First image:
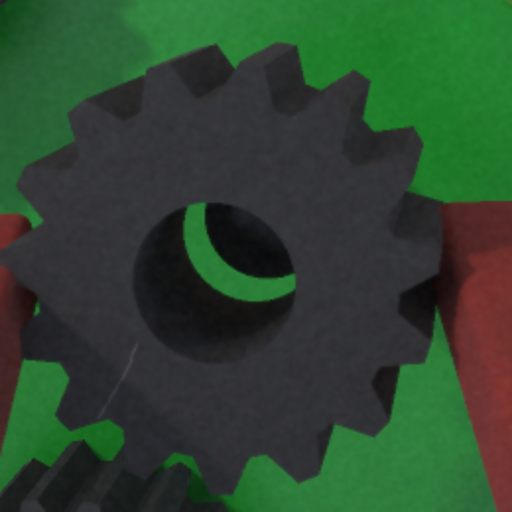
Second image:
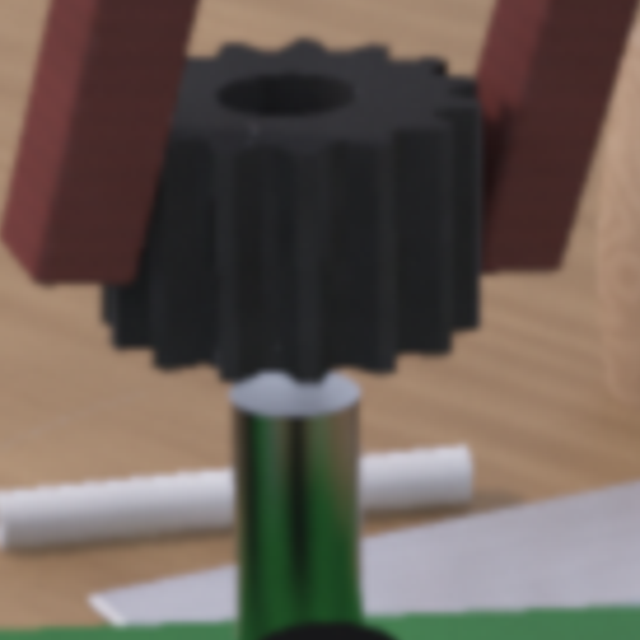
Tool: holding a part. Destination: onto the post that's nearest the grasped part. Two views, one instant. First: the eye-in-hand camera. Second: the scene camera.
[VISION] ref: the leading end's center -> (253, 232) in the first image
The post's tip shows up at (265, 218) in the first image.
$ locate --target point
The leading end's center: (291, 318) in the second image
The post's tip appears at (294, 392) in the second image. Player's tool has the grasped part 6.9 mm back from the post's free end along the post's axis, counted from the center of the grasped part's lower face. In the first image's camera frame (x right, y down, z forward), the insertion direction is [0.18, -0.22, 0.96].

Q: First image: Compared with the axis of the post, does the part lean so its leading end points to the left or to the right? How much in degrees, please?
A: 0°
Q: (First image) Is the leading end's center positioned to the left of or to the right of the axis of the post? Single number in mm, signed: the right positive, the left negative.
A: -0.1
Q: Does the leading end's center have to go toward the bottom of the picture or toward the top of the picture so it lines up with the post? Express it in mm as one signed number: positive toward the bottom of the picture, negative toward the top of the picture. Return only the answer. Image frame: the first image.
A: 0.0
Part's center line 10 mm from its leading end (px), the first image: (234, 256)
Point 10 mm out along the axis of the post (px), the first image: (249, 239)
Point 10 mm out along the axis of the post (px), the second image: (292, 283)
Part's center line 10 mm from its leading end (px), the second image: (289, 206)
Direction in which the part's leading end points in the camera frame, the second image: [0.03, 0.90, 0.44]
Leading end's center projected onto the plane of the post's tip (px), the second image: (293, 393)
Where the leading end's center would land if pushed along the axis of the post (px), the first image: (264, 218)
